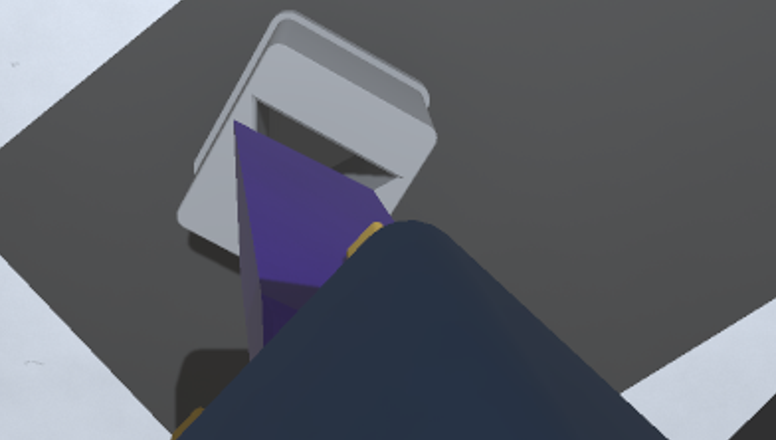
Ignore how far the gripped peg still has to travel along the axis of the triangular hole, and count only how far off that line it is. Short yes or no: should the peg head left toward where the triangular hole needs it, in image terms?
No

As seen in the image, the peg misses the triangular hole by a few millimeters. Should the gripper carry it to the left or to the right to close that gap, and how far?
To the right, 5.1 mm

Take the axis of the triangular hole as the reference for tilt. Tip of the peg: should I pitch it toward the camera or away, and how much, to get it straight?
Toward, 5°

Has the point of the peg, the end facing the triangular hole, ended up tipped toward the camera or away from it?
Away from it

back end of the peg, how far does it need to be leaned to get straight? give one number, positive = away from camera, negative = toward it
+5°

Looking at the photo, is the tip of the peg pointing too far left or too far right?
It's pointing too far left.

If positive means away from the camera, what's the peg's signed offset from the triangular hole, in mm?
-3.8 mm
